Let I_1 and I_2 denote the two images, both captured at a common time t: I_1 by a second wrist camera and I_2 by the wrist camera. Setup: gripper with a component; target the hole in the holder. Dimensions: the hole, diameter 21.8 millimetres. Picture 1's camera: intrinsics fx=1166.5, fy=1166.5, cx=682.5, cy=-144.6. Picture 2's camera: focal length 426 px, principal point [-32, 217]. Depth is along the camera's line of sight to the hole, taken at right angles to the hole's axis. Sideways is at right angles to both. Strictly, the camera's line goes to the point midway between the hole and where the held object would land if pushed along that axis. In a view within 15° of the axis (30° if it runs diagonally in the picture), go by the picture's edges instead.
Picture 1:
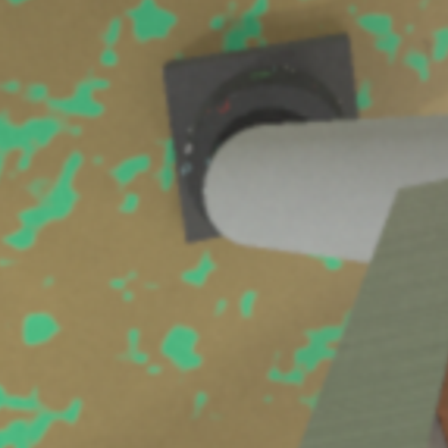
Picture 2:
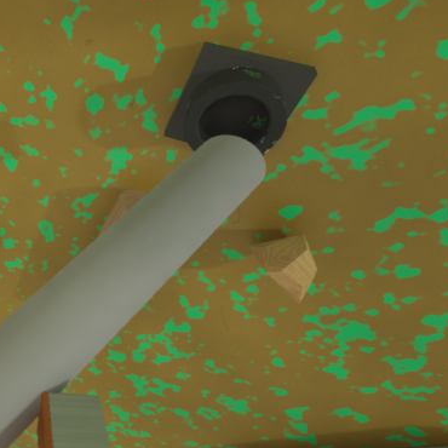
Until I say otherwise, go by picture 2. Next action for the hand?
Swing the component's tail end 26° right, pivoting on its tip. Shift the component 0.9 mm right and 3.2 mm toward the camera. Then slide it straight in.
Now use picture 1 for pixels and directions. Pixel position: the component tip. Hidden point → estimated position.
[263, 185]
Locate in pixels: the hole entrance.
[269, 162]
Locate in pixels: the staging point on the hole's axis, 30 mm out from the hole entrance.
[269, 217]
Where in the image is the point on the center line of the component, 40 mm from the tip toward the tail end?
[361, 188]
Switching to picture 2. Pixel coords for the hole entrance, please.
[232, 125]
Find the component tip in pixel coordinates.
[230, 163]
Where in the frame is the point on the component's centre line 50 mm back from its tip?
[138, 252]
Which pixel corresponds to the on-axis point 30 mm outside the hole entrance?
[233, 167]
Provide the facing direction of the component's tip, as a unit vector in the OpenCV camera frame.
[0.75, -0.54, 0.38]
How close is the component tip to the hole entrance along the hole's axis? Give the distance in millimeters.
22.0 mm
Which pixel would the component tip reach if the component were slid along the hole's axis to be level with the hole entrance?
[230, 133]
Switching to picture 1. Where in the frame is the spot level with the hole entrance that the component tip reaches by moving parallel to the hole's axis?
[264, 147]
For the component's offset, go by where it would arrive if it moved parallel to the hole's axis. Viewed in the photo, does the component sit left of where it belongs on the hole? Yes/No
Yes
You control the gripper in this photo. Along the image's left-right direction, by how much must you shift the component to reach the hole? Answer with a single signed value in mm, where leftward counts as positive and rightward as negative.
-1.0 mm
